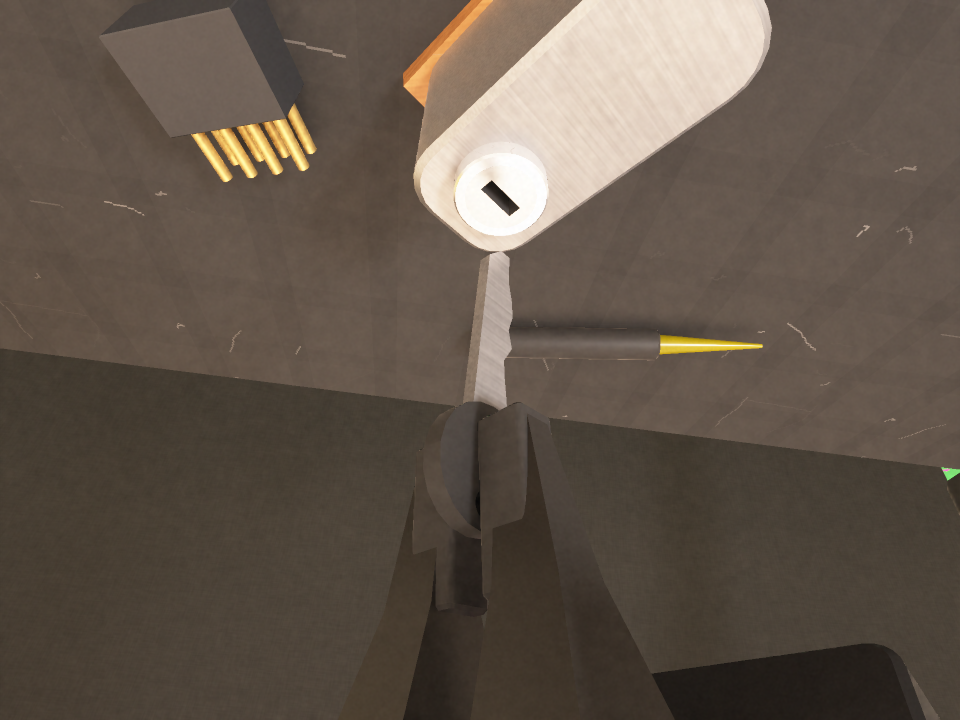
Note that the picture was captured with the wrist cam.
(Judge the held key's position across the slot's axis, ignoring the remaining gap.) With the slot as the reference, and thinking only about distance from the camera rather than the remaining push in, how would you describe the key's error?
Further from the camera than the target
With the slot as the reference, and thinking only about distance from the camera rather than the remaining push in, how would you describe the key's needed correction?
Closer to the camera
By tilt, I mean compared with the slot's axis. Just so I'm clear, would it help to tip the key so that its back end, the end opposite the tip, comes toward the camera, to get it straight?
Yes
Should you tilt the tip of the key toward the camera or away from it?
away
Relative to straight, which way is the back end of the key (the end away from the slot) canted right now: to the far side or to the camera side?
Far side
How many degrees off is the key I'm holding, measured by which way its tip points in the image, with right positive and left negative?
5°
